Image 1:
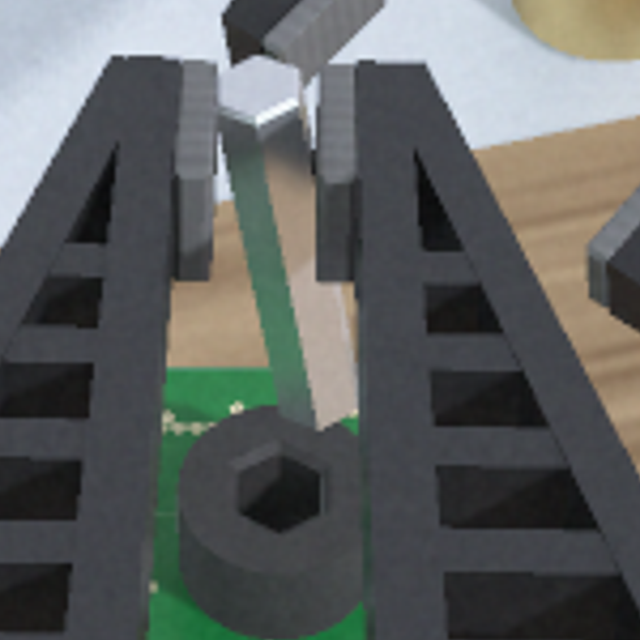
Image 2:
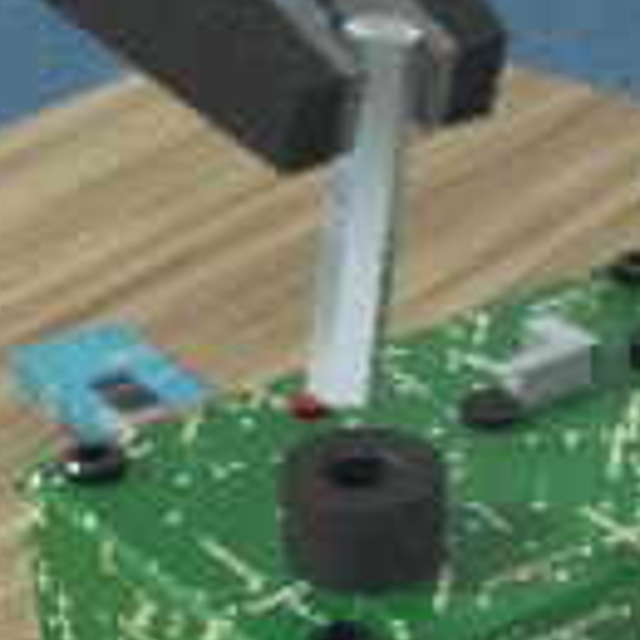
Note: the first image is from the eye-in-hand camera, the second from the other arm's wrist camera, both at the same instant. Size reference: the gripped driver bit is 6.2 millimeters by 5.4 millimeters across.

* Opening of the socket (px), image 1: [279, 487]
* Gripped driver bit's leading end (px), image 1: [320, 398]
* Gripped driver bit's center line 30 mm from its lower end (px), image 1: [259, 103]
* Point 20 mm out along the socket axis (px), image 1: [284, 312]
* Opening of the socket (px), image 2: [361, 468]
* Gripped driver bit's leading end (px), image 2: [342, 397]
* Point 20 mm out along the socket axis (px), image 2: [352, 256]
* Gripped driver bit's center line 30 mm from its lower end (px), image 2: [381, 45]
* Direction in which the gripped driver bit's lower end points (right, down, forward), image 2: [-0.15, 0.84, 0.52]
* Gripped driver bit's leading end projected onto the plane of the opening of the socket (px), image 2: [346, 484]
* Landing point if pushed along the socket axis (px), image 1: [316, 470]

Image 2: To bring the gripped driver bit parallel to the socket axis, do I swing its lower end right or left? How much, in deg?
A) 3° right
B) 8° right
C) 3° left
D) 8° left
B

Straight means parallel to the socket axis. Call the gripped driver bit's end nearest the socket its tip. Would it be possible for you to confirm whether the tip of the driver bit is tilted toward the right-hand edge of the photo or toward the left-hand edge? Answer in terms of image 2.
It is tilted toward the left-hand edge.

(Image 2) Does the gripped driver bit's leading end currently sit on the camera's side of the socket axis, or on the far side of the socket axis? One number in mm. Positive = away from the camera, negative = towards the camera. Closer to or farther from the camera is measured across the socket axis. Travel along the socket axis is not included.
-2.8

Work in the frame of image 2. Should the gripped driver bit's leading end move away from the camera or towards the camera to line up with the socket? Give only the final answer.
Away

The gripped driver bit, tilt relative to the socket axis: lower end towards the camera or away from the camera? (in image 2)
Towards

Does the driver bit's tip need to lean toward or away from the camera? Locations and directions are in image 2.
It needs to lean away from the camera.
